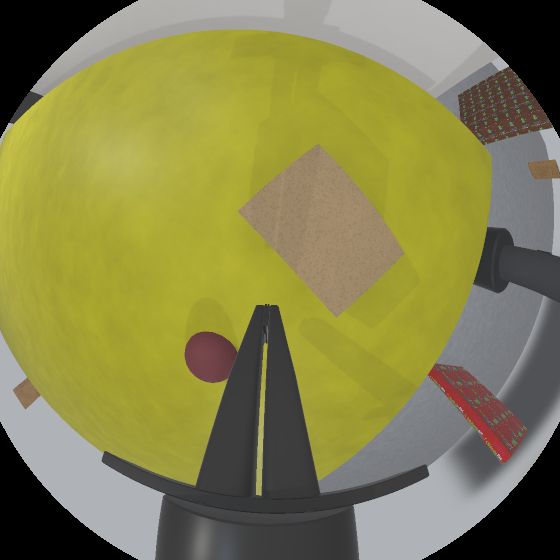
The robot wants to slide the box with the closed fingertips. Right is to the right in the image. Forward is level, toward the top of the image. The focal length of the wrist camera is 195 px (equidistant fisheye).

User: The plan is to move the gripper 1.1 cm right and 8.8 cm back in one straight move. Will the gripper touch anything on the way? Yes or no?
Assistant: No
